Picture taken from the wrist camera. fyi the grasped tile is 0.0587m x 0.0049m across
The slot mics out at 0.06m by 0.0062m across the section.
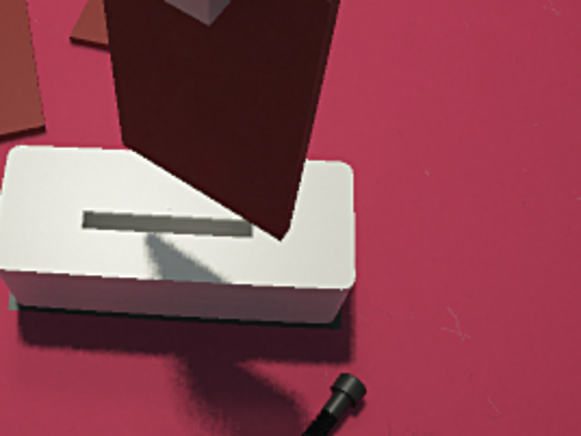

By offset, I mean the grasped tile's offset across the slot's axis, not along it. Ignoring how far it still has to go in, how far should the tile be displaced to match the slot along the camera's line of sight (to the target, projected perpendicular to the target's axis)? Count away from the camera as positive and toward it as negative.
+5 mm
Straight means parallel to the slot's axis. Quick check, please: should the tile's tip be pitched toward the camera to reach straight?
No
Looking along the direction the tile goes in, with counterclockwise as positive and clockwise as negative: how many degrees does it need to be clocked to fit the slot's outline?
32°
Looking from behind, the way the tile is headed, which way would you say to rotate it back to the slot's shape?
Counterclockwise.
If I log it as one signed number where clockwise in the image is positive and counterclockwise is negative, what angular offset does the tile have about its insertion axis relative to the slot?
32°
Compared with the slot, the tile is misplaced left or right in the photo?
Right
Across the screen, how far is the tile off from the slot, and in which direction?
12 mm to the right
